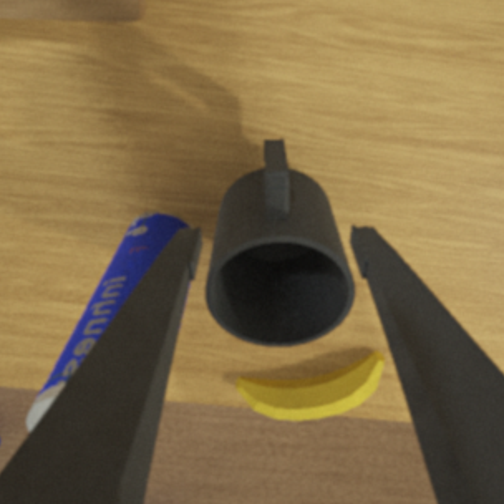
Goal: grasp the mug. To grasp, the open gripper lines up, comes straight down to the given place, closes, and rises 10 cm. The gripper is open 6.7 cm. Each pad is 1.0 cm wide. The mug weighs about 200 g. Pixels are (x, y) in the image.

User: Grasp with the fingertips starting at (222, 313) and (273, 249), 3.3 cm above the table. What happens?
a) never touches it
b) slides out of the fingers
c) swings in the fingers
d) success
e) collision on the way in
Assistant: d
